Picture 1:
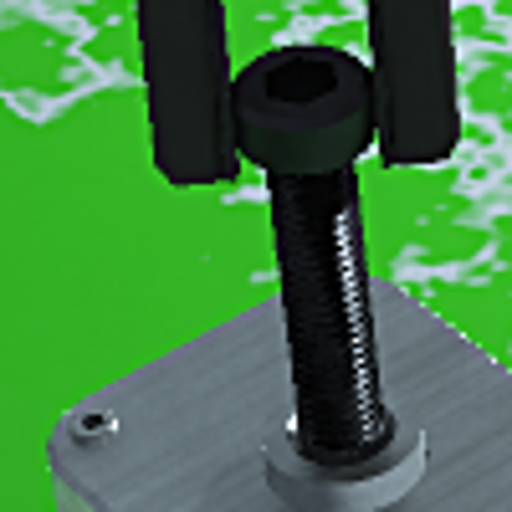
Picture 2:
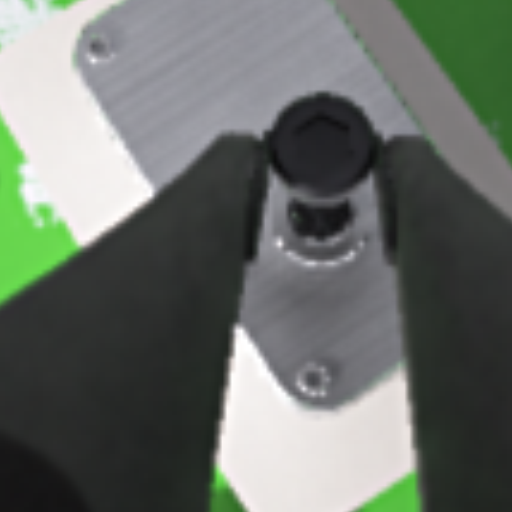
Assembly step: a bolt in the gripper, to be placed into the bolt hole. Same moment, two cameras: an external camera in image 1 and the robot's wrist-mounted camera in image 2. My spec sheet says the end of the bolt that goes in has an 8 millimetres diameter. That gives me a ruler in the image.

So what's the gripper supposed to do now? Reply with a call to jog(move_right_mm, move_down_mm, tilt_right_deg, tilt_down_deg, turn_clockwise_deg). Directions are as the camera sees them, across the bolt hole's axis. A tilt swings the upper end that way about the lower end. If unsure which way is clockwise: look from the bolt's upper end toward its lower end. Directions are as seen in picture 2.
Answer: jog(0.0, 0.0, 0, 0, 0)
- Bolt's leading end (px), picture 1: (342, 429)
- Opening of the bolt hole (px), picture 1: (341, 430)
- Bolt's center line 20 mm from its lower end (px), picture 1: (321, 256)
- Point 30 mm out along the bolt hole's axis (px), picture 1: (310, 168)
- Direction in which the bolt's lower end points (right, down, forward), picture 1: [0.06, 0.81, 0.58]
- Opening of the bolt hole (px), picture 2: (321, 211)
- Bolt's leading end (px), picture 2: (321, 211)
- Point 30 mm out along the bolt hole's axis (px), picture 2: (322, 162)
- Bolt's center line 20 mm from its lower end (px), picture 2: (321, 180)
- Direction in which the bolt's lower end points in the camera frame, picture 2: [0.03, 0.34, 0.94]
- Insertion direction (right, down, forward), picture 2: [0.03, 0.34, 0.94]
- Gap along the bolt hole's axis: 0.2 mm
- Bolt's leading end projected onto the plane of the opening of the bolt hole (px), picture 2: (321, 211)
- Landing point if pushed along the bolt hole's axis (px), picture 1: (342, 430)
